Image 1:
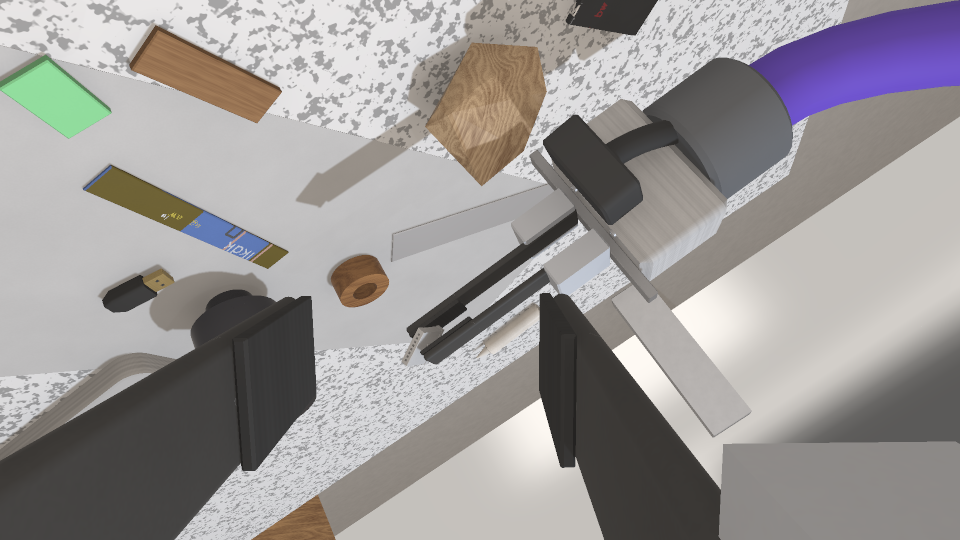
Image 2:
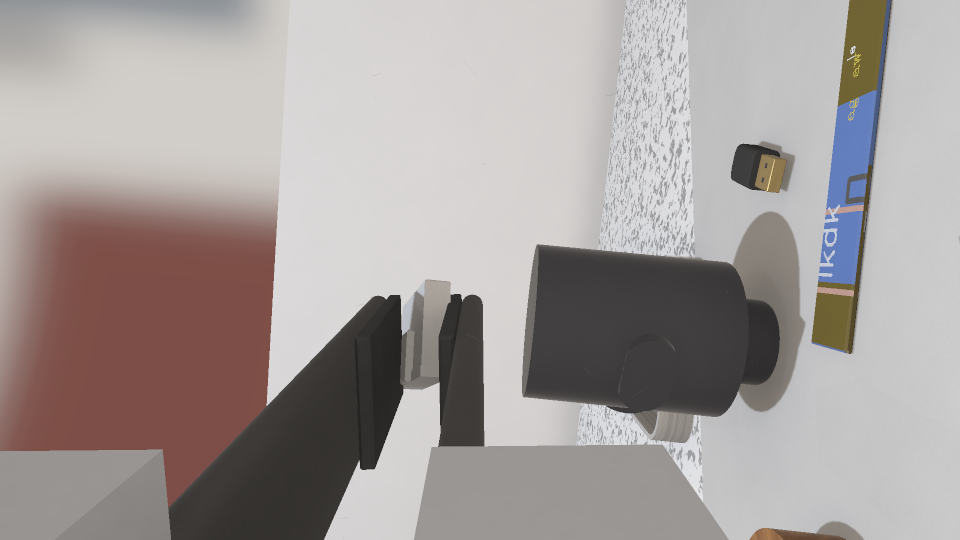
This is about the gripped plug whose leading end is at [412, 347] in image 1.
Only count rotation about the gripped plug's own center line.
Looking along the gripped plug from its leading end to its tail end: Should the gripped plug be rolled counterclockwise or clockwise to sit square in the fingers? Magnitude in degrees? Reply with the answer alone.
clockwise, 18 degrees

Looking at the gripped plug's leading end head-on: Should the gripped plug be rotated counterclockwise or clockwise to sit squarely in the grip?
clockwise

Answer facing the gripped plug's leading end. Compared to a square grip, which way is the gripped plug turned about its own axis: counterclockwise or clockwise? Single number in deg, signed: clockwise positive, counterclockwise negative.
-18
